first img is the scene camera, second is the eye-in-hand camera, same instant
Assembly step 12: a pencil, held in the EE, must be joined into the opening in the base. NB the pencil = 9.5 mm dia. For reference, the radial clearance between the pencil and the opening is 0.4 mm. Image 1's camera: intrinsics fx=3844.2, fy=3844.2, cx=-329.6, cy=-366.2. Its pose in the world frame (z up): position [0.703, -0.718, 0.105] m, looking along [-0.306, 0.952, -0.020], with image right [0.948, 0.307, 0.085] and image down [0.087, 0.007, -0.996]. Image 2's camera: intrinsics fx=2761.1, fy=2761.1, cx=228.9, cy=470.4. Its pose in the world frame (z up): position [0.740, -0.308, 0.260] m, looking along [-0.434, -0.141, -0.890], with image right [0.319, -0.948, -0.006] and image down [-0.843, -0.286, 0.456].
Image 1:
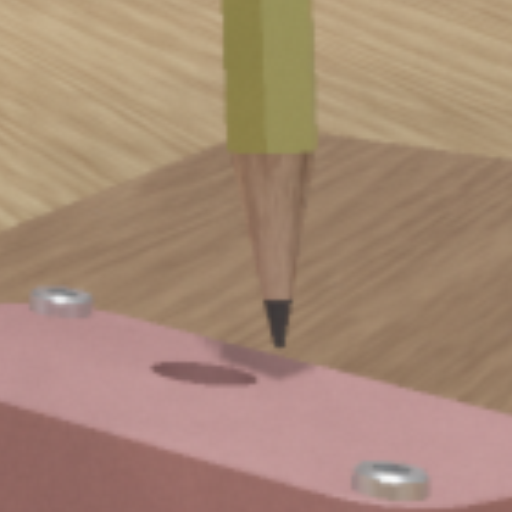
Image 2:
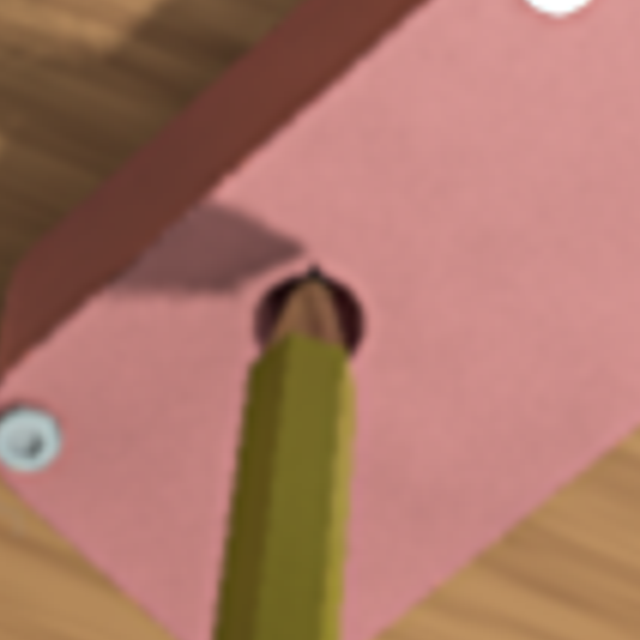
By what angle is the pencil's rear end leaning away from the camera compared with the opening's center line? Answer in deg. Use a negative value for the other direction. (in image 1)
2.9
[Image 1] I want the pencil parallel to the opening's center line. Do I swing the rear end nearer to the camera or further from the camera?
Nearer
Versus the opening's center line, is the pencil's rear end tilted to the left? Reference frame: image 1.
Yes
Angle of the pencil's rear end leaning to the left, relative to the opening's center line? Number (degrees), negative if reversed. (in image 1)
6.9
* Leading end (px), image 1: (279, 347)
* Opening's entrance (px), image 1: (204, 373)
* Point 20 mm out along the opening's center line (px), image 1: (222, 169)
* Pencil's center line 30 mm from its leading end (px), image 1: (268, 37)
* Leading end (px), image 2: (314, 268)
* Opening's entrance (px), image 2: (308, 325)
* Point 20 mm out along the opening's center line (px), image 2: (313, 421)
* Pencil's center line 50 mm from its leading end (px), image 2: (280, 598)
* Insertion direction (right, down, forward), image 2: [0.01, -0.46, 0.89]
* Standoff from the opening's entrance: 3 mm
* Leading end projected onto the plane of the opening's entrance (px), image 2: (314, 254)
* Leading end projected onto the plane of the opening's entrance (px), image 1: (276, 380)
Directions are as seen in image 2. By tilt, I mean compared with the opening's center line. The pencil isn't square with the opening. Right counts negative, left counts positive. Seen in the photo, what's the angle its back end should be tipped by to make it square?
-4.5°
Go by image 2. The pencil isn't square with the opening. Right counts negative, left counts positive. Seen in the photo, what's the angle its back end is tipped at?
4.5°
